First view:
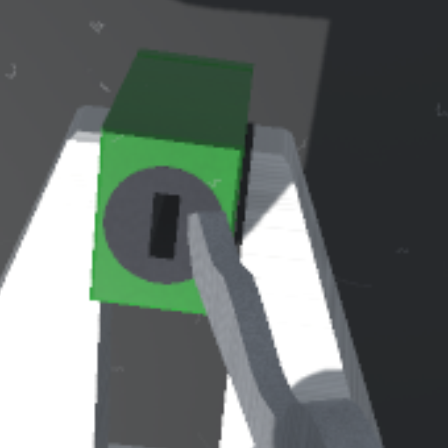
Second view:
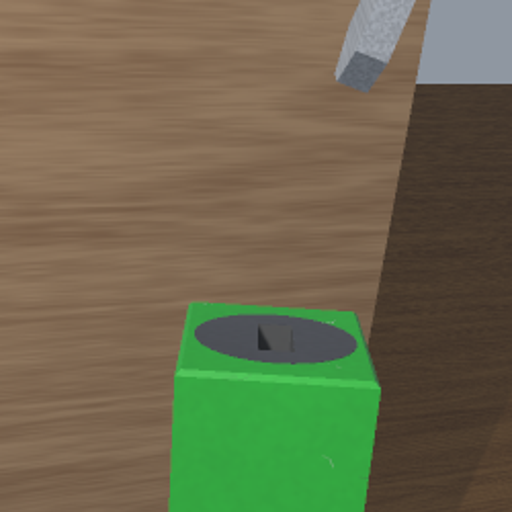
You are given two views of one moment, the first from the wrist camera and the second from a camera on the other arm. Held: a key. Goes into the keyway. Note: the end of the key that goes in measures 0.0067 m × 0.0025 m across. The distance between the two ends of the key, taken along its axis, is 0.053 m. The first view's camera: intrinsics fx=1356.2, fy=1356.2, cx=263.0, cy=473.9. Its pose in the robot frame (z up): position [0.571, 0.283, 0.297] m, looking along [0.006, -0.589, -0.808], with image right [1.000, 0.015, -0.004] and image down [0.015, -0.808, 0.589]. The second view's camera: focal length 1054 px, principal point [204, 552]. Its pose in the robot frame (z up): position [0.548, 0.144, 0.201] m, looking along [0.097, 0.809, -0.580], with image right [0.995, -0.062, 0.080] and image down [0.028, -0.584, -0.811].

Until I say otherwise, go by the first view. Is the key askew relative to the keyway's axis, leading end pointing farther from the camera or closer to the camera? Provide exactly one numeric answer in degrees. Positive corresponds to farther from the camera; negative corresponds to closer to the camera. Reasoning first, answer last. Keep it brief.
Leading end at [201, 224]
20 mm back along its center line: [254, 358]
If it were straight, that would be at [186, 307]
The difference has a component of 41.0 px farther from the camera
At about 11.76 px/mm, that's 41.0 / 11.76 = 3.5 mm
Its tail end leans asin(3.5 / 20) = 10° that way, so its leading end points closer to the camera
Answer: -10

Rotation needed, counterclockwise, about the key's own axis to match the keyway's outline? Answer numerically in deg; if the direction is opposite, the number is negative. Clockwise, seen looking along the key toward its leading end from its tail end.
-3

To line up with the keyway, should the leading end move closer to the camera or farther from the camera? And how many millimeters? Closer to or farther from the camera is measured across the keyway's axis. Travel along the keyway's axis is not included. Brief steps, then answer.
The first view: leading end at [201, 224], keyway at [164, 226]
The second view: leading end at [350, 83], keyway at [275, 337]
Let g be the gap along the axis, d the offset away from the first view's camera, and s the offset to the right in the first view
s ≈ 3.5 mm
In the first view it looks -1.1 mm out along the axis: 0.33 g + 0.94 d - 0.03 s = -1.1
In the second view it looks 19.2 mm out along the axis: 0.96 g - 0.29 d - 0.02 s = 19.2
Solving: g = 17.9 mm, d = -7.3 mm
Answer: 7.3 mm farther

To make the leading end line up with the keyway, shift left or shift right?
Left
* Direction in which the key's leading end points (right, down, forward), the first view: [-0.24, -0.67, 0.71]
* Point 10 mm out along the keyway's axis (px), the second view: [287, 204]
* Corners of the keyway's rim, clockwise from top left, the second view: [257, 323], [291, 326], [294, 352], [258, 350]
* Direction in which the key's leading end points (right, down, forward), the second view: [-0.33, 0.70, 0.63]
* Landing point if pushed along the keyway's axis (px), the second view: [325, 316]
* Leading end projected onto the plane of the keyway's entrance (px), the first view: [212, 167]

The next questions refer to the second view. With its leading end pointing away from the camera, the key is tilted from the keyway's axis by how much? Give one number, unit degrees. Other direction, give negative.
11

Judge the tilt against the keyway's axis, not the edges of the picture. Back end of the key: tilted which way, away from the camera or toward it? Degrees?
Toward the camera, 11°
